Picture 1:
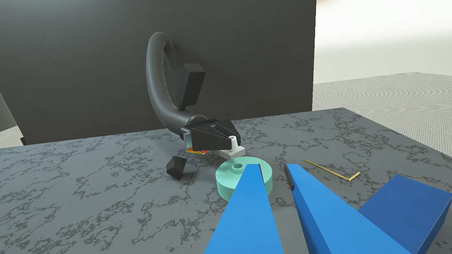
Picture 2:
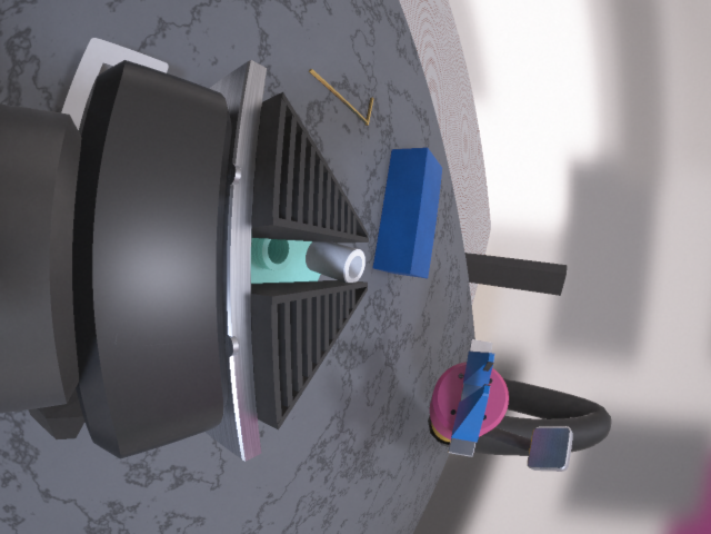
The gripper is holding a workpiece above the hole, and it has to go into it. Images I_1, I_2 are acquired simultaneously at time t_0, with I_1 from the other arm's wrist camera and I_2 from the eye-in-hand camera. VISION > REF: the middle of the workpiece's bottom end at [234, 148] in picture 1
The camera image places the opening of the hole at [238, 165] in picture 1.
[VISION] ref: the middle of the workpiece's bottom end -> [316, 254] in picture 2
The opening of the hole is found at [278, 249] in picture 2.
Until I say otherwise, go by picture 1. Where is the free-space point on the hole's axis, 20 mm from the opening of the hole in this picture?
[236, 153]

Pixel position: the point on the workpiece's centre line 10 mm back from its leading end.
[232, 142]

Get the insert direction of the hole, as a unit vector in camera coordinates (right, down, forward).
[0.12, 0.93, 0.36]

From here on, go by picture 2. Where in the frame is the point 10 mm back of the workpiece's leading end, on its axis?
[338, 261]

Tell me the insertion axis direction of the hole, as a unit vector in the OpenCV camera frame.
[-0.83, -0.12, 0.54]

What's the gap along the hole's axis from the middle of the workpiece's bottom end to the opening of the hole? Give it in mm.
25.7 mm

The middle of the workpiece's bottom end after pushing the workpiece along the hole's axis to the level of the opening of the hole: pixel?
[270, 249]

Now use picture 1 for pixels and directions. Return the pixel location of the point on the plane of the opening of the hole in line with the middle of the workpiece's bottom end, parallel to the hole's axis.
[235, 164]

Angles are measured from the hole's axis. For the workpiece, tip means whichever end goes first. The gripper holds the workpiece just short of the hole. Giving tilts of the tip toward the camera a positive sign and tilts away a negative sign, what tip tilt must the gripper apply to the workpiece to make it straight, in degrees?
+5.3°

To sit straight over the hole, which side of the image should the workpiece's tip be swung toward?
Left

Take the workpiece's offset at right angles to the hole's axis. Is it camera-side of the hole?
No.

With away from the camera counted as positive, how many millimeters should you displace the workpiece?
-3.5 mm

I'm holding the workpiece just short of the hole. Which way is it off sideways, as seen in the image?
Left.
